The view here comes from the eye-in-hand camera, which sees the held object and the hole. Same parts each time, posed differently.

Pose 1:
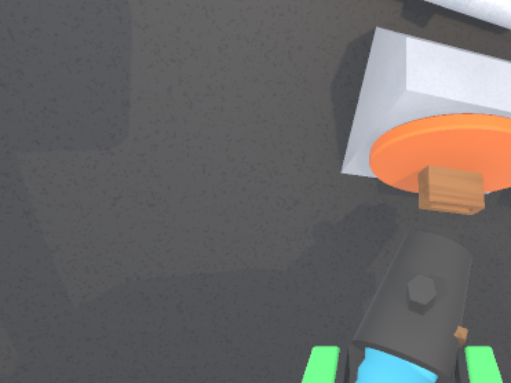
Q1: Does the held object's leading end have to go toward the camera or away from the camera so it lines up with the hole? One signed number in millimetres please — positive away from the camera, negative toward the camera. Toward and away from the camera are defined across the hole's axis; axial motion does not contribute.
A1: +0.4
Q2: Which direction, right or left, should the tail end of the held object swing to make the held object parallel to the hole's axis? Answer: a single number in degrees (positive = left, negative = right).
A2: -18.3
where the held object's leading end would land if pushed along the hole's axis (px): [442, 208]

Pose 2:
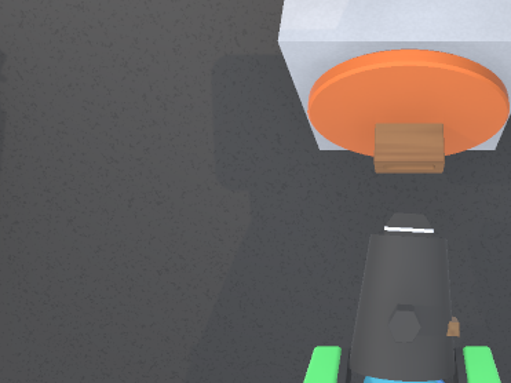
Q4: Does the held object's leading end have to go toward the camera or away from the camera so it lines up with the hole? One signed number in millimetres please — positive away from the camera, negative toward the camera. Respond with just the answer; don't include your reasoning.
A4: -4.8
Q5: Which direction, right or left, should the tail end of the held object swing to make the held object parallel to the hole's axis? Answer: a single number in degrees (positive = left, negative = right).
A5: -3.4
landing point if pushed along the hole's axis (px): [409, 173]

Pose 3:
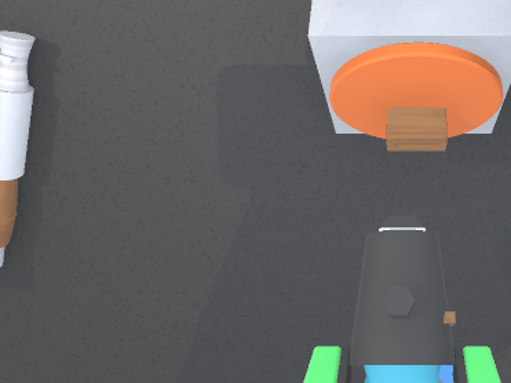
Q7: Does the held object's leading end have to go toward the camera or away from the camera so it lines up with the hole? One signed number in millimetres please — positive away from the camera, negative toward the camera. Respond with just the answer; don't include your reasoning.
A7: +1.3
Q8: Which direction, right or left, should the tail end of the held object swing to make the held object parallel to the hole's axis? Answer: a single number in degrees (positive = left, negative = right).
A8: 0.0
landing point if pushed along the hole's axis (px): [402, 143]

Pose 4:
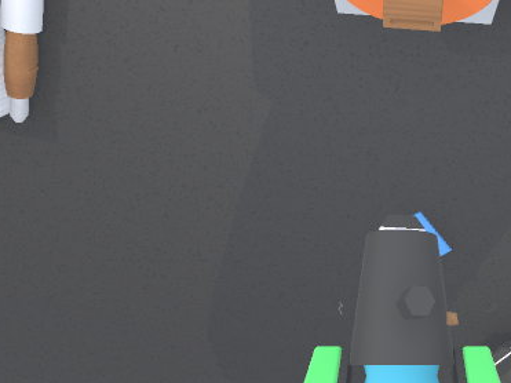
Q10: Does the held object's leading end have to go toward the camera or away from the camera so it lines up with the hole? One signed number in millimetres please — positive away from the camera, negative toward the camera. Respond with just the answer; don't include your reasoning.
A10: -4.6
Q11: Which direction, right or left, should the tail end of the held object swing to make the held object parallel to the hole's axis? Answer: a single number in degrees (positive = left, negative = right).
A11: +4.8
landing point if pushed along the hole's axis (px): [418, 30]
